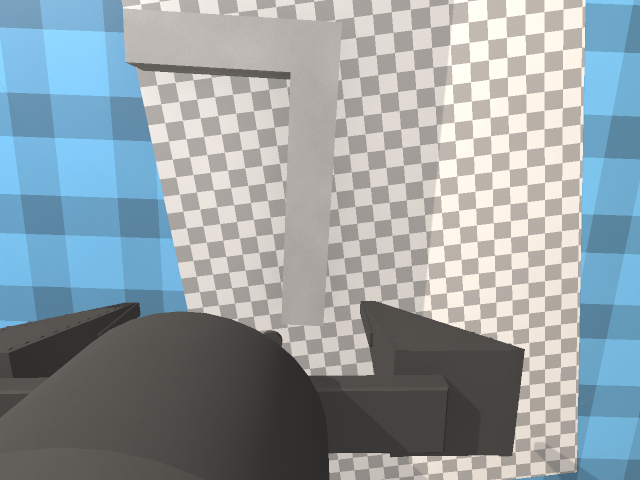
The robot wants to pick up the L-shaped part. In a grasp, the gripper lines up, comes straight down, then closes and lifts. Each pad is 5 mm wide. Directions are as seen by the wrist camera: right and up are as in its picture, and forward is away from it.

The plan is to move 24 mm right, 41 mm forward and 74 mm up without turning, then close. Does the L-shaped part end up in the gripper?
No.
